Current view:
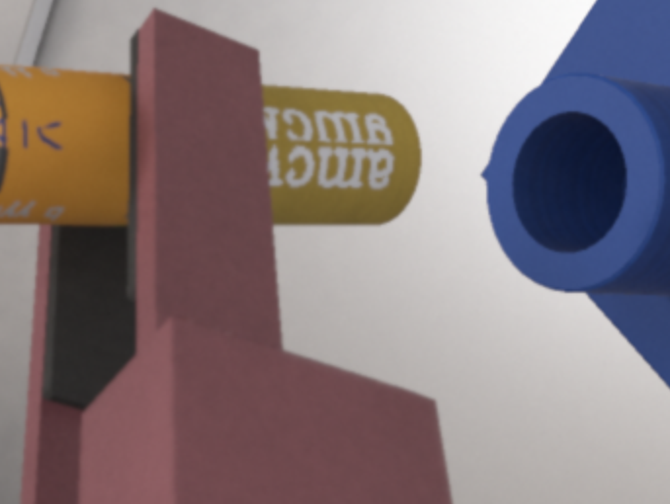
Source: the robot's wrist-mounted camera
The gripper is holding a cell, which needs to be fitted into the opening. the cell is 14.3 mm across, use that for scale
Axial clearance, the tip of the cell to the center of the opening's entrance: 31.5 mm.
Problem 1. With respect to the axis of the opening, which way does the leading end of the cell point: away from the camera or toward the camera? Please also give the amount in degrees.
Away, 1 degree

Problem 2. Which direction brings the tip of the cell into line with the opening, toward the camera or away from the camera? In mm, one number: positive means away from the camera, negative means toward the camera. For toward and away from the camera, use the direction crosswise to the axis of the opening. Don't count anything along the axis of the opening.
0.3

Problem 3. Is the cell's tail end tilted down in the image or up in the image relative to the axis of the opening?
Down
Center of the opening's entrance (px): [567, 182]
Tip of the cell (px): [376, 159]
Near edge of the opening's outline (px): [626, 187]
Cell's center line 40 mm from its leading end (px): [57, 146]
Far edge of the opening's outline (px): [512, 176]
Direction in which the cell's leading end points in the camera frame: [0.82, 0.03, 0.57]
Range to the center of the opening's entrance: 17.6 cm
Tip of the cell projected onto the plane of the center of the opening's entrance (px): [569, 178]
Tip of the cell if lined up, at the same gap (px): [374, 163]
